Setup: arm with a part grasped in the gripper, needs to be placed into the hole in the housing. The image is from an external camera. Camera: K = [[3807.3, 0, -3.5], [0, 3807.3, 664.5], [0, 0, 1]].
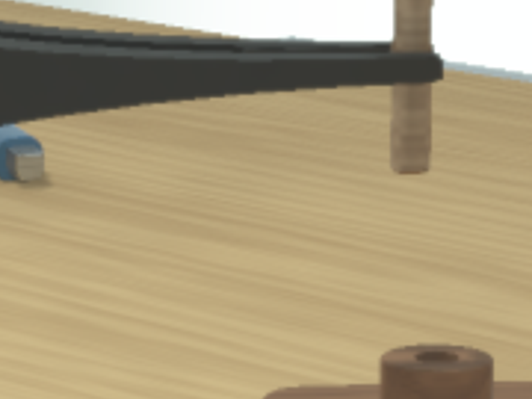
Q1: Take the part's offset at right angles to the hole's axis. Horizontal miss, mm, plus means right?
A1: -5.6 mm

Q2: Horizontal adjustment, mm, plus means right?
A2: 5.6 mm

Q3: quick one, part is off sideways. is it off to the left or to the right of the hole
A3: to the left
